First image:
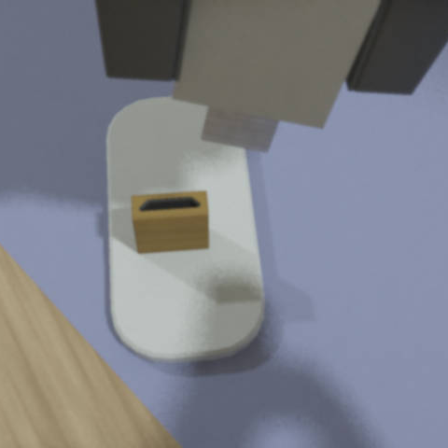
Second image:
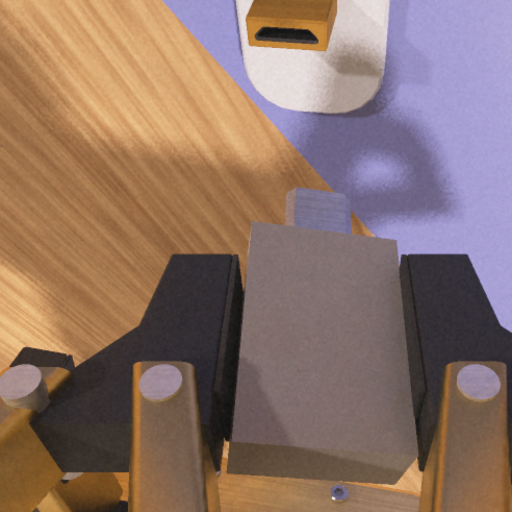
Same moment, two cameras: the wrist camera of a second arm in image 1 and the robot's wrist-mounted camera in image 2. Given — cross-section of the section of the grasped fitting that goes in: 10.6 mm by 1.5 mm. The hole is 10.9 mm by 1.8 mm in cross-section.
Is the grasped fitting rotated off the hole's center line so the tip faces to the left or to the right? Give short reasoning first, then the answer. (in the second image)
Tip at (319, 193)
30 mm back along its center line: (319, 350)
If it were straight, that would be at (284, 347)
The difference has a component of 34.6 px to the right
At about 7.49 px/mm, that's 34.6 / 7.49 = 4.6 mm
Its tail end leans asin(4.6 / 30) = 9° that way, so its tip points to the left
=> Left
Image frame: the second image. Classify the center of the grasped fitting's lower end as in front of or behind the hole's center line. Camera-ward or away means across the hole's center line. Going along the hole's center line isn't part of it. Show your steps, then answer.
The second image: tip at (319, 193), hole at (286, 35)
The first image: tip at (234, 143), hole at (169, 203)
Let g be the gap along the axis, d the offset away from the second image's camera, and s the offset to the right in the second image
s ≈ 13.0 mm
In the second image it looks 19.5 mm out along the axis: 0.51 g + 0.85 d - 0.09 s = 19.5
In the first image it looks 8.5 mm out along the axis: 0.55 g - 0.8 d - 0.24 s = 8.5
Solving: g = 30.2 mm, d = 6.2 mm
=> Behind
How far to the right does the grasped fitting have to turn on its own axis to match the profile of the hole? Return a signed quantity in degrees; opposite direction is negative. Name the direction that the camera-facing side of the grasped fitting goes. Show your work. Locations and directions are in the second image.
Across its tip, its midline runs from (289, 189) to (348, 197)
Matched to the hole, that would run from (289, 194) to (349, 193)
So it's rolled about 12° to the right
=> -12
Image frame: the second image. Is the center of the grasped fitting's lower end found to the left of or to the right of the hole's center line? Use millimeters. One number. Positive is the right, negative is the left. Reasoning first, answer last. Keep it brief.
Tip at (319, 193), hole at (286, 35)
Gap along the axis ≈ 30.2 mm
Pushed straight in, it lands at (344, 86)
Its miss has a component of 70.2 px to the right
Scale that way ≈ 5.42 px/mm
Offset = 70.2 / 5.42 = 13.0 mm
=> 13.0
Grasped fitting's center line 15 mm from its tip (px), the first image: (254, 76)
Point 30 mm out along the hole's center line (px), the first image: (161, 100)
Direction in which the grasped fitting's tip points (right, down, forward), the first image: [-0.16, 0.48, 0.86]
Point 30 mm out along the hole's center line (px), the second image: (248, 138)
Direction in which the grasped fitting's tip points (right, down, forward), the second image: [0.00, -0.81, 0.59]
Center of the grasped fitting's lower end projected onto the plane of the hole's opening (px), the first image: (230, 242)
